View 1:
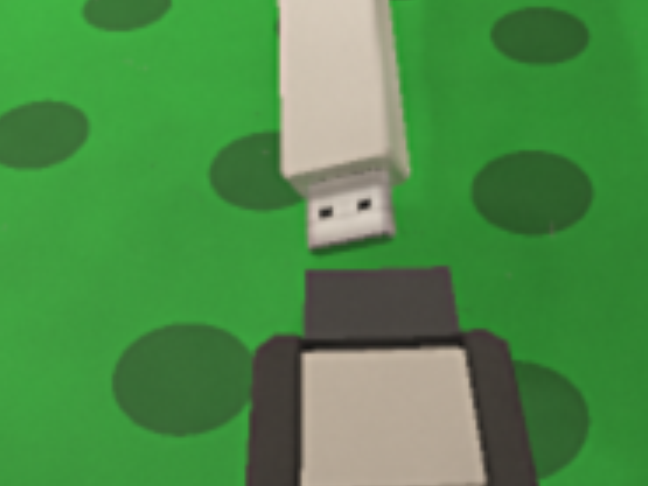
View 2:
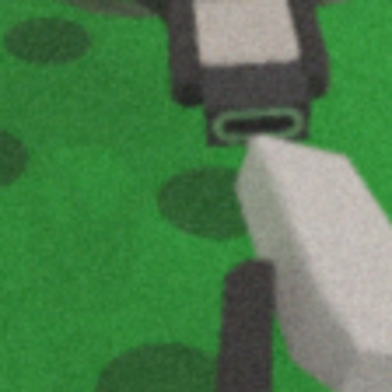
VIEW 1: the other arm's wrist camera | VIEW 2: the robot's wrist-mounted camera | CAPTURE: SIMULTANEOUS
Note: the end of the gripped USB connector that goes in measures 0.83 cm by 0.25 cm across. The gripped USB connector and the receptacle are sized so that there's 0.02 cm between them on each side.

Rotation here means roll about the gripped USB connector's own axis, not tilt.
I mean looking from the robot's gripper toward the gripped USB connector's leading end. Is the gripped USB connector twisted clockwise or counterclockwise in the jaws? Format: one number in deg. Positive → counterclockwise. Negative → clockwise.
-19
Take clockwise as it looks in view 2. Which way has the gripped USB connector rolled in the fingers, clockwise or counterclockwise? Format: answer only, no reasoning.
Clockwise
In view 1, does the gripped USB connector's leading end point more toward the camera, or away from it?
Toward
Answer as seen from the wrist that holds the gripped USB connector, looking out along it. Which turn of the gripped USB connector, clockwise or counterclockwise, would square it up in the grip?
Counterclockwise
